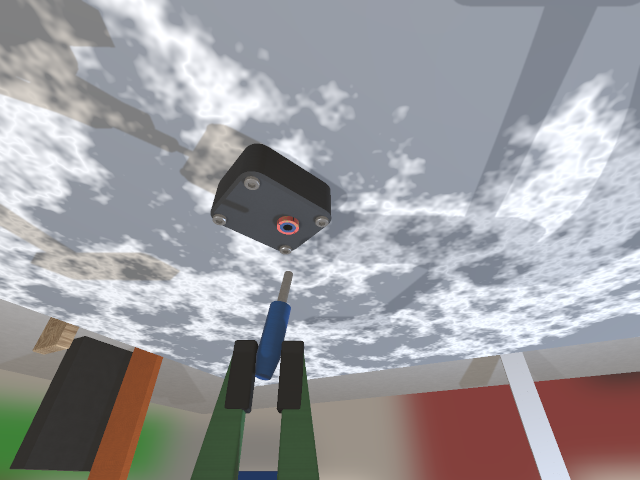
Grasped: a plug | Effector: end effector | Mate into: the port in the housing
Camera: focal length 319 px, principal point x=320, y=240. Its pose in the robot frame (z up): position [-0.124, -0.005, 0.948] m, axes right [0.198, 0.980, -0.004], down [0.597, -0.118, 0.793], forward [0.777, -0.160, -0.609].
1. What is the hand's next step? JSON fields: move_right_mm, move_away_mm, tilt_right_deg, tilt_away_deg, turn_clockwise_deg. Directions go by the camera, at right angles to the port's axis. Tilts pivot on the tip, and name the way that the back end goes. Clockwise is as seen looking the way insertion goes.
{"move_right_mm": -2.2, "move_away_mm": -3.5, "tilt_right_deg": 8, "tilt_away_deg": 6, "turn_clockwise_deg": 0}
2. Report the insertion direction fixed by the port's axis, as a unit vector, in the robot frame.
[0.00, 0.00, -1.00]
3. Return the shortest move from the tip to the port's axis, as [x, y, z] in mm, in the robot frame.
[-4.0, -1.0, 0.0]
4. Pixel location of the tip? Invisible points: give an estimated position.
x=289, y=272
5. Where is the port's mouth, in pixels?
x=287, y=227
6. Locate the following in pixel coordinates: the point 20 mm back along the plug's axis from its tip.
x=279, y=311
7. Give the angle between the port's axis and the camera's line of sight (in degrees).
50.5
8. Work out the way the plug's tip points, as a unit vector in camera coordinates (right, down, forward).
[0.13, -0.71, 0.70]
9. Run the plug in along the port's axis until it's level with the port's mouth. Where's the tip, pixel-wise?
x=292, y=232
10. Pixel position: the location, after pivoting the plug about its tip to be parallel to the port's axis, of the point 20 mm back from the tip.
x=286, y=314
